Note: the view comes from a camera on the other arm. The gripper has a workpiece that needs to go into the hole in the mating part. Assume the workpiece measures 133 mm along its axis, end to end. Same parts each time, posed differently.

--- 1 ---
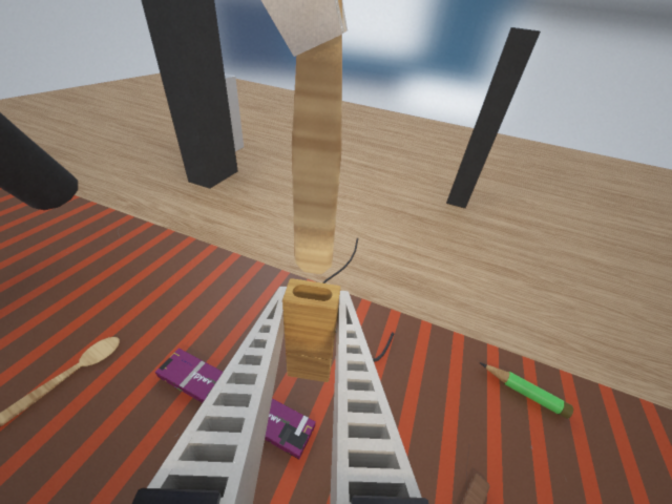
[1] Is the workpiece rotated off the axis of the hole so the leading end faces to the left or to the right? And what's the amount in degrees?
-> 0°
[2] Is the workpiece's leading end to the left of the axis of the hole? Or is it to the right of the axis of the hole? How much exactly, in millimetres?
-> 0.0 mm
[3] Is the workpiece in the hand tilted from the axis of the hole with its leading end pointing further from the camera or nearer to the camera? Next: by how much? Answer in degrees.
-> 0°
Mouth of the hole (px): (312, 292)

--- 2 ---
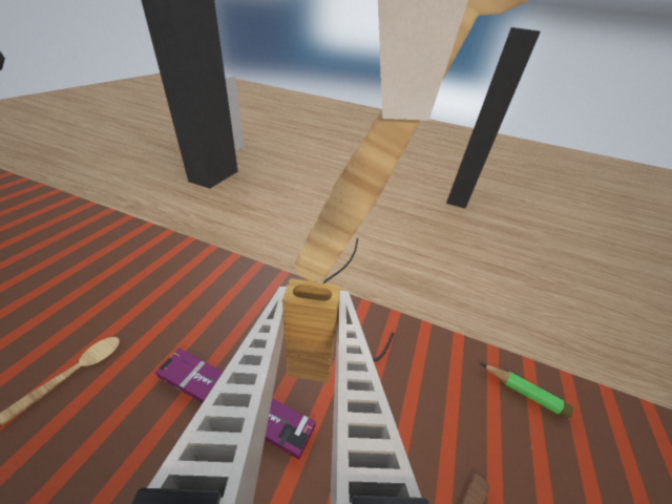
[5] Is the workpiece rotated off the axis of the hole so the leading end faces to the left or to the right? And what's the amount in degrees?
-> Left, 20°
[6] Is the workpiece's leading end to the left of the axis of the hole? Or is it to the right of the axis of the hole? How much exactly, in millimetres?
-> Left, 2.5 mm
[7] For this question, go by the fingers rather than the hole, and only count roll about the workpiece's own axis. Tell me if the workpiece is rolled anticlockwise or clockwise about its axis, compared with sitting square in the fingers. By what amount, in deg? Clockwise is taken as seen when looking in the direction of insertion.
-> 0°
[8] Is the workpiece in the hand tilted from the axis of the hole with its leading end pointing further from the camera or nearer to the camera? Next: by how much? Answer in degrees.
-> Further, 5°
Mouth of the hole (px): (312, 292)

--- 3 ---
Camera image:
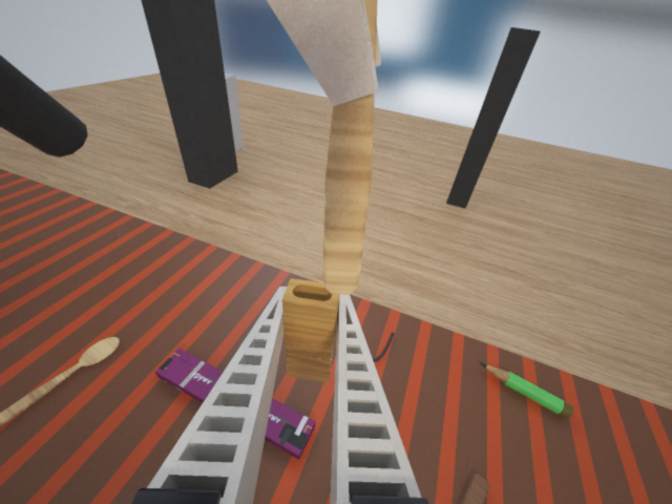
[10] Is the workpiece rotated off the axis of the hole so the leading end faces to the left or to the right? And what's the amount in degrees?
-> Right, 2°
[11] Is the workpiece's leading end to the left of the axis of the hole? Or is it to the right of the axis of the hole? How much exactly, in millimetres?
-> Right, 10.6 mm
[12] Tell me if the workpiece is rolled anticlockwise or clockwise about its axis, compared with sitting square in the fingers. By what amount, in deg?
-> Anticlockwise, 6°
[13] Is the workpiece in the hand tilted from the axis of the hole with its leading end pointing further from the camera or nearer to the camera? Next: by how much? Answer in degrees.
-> Nearer, 4°
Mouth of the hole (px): (312, 292)

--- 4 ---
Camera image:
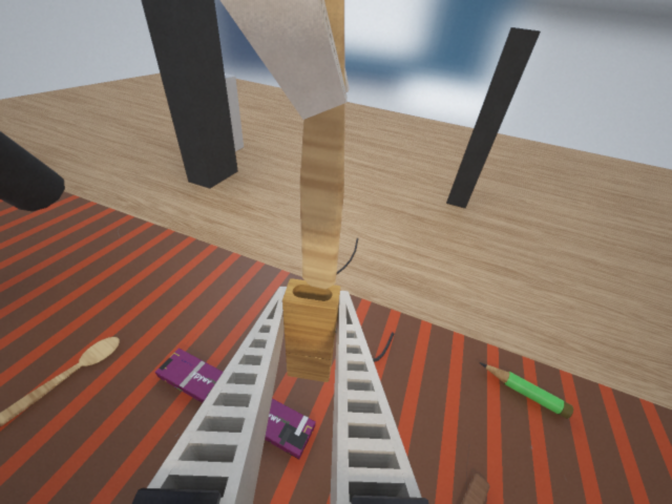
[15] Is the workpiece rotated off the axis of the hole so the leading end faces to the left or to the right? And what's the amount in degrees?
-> Right, 1°
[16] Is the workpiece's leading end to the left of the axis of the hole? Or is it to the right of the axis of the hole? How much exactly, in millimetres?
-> Right, 2.4 mm
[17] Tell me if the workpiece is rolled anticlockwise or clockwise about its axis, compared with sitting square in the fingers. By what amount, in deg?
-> Clockwise, 8°
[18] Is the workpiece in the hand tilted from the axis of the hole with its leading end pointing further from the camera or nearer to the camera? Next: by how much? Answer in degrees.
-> Further, 3°
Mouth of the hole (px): (312, 292)

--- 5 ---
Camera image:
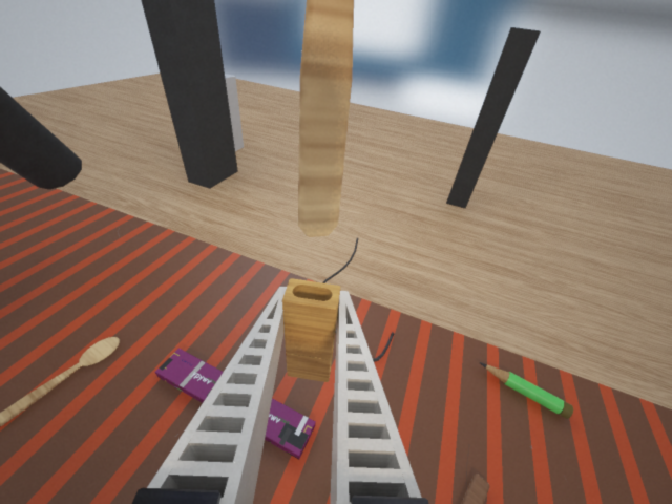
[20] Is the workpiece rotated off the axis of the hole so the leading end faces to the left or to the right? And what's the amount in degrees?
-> Left, 1°
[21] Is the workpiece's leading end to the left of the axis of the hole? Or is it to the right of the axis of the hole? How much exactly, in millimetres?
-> Right, 1.2 mm
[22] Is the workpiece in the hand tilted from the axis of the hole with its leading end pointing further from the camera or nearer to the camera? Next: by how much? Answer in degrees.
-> Nearer, 8°
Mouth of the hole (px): (312, 292)

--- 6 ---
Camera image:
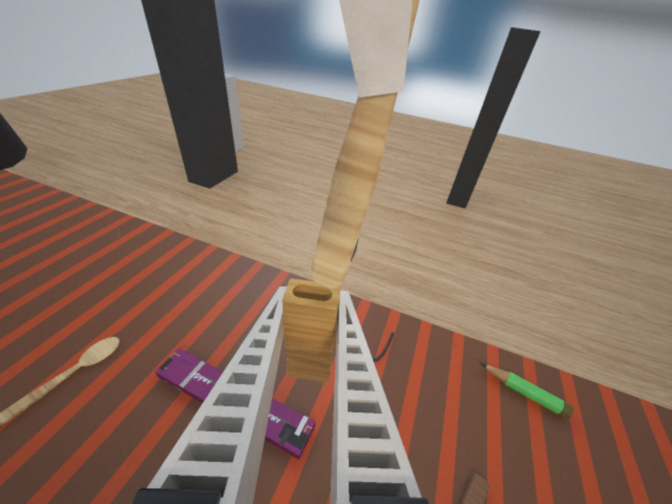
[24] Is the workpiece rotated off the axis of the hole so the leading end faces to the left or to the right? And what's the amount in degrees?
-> Left, 9°
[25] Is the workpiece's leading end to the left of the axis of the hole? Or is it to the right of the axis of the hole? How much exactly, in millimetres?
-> Right, 4.6 mm
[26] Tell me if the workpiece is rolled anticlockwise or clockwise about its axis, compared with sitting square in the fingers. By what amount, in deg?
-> Clockwise, 11°
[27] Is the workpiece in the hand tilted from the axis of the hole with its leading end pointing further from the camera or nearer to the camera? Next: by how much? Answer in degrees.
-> Nearer, 5°
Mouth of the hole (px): (312, 292)

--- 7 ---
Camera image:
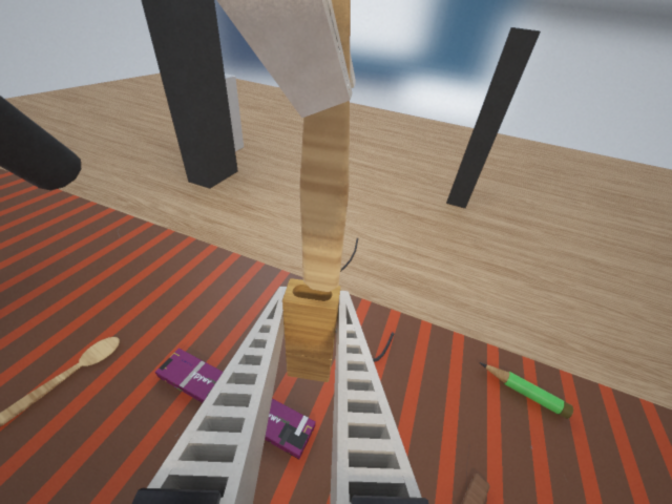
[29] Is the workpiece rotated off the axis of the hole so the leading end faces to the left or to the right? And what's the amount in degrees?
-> Right, 1°
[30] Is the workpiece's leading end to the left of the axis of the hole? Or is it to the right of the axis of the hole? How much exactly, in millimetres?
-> Right, 3.2 mm
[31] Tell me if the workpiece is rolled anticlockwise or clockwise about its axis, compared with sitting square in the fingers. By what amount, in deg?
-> Clockwise, 2°
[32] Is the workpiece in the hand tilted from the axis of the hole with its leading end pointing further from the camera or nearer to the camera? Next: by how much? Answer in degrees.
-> Further, 7°
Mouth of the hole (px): (312, 292)

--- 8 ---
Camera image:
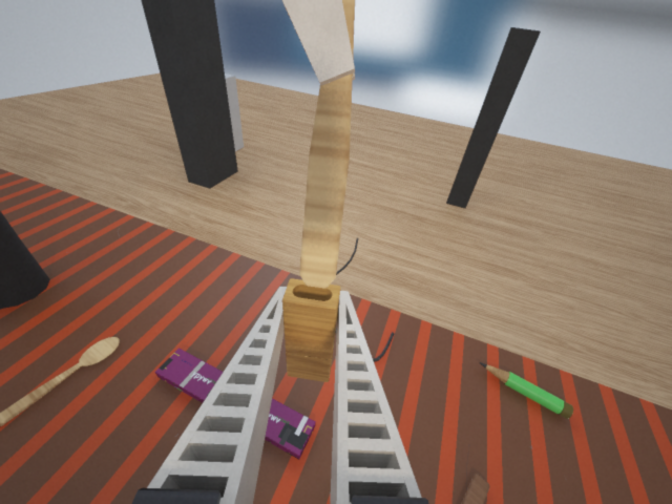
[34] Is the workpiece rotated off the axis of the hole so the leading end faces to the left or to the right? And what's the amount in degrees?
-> Left, 3°
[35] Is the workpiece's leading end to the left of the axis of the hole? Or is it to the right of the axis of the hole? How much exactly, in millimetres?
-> Right, 1.4 mm
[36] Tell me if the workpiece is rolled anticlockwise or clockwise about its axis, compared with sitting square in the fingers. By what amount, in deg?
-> Clockwise, 1°
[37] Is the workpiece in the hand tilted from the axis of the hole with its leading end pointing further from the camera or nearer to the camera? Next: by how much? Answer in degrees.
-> Nearer, 24°
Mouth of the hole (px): (312, 292)
